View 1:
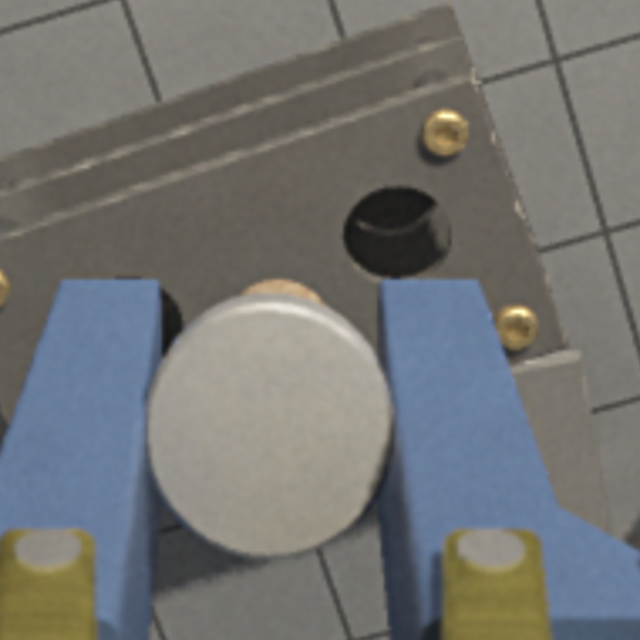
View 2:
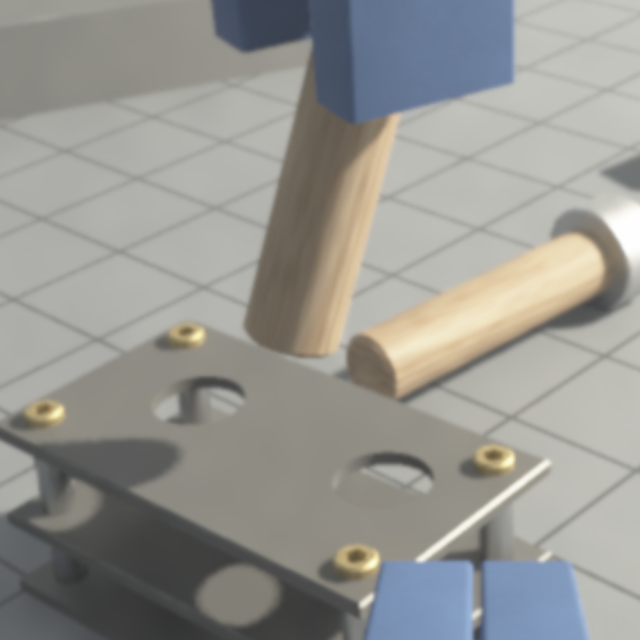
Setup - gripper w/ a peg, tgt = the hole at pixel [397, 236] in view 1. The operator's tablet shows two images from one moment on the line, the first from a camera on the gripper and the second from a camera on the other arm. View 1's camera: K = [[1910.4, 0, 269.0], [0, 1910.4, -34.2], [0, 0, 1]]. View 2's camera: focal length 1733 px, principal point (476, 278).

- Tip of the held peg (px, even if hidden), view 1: (277, 335)
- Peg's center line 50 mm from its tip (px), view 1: (271, 401)
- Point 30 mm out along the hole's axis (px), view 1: (414, 353)
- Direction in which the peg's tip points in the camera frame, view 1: [0.02, 0.07, 1.00]
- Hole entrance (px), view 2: (383, 479)
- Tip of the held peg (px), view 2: (289, 342)
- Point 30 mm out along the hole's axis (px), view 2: (369, 281)
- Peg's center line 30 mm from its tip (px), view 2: (343, 130)
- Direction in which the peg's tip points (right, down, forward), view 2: [-0.26, 0.93, 0.26]
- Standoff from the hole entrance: 16.0 mm
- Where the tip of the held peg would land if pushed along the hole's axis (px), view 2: (298, 442)
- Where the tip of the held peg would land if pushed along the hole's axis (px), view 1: (277, 275)

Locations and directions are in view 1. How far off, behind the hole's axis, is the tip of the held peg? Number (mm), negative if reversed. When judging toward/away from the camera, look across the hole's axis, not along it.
+4.0

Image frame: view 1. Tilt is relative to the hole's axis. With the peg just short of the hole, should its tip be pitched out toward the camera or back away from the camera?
Out toward the camera

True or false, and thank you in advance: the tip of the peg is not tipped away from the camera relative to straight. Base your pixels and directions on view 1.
False

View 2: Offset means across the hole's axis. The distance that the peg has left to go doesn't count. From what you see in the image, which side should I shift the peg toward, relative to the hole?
The right
